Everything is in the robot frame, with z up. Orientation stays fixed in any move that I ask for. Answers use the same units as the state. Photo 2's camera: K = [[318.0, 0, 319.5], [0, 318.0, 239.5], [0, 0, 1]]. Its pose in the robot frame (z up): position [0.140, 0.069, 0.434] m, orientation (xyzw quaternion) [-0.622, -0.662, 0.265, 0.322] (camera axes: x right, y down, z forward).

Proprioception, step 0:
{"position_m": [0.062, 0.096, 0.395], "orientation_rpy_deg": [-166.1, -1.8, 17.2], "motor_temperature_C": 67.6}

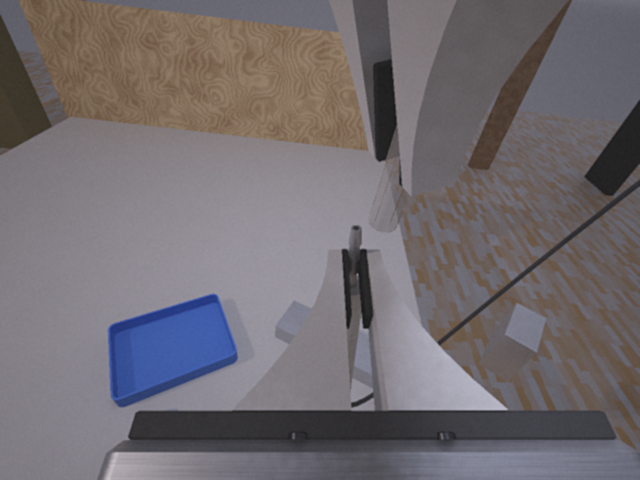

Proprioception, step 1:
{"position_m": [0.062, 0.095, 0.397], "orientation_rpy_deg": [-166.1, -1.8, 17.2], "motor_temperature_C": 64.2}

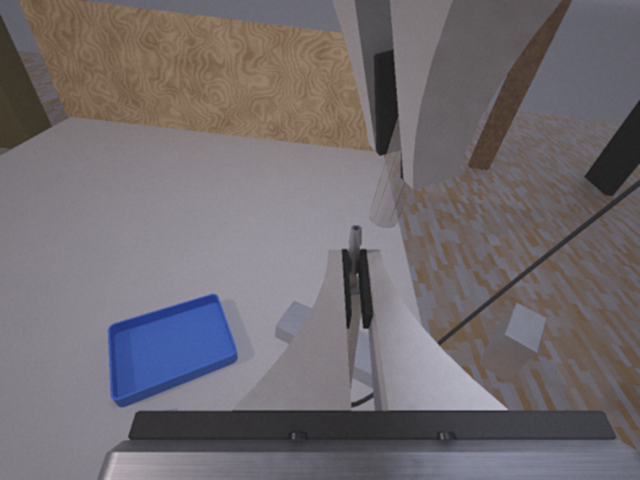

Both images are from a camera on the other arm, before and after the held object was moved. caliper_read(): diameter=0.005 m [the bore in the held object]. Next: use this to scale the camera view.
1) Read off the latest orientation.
[-166.1, -1.8, 17.2]
